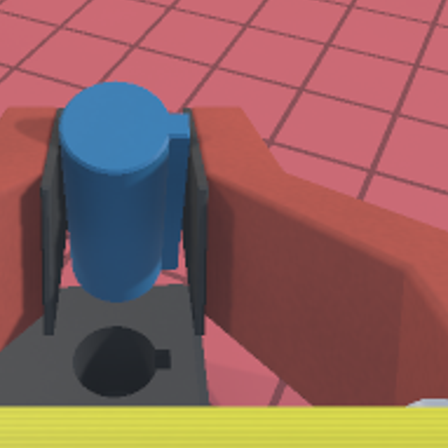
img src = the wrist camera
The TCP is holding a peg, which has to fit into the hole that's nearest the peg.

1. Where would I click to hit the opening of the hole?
(115, 360)
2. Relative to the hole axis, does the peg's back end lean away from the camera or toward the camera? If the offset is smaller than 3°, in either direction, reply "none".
toward
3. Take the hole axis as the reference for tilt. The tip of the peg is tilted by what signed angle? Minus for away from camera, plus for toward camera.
-18.1°
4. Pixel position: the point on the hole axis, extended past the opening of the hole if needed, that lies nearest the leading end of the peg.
(111, 253)
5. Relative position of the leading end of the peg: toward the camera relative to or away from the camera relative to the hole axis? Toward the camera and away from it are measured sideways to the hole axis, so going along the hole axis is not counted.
toward
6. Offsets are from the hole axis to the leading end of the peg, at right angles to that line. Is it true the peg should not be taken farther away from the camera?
No
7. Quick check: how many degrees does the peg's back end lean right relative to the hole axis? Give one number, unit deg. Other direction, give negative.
+0.4
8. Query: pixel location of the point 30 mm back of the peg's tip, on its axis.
(115, 141)
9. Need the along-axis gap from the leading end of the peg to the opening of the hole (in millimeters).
22.6 mm
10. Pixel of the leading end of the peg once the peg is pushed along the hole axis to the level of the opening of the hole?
(120, 366)
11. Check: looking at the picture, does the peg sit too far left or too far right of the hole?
Too far right
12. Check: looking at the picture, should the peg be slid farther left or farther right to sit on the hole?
Farther left
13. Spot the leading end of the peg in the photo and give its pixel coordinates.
(116, 259)
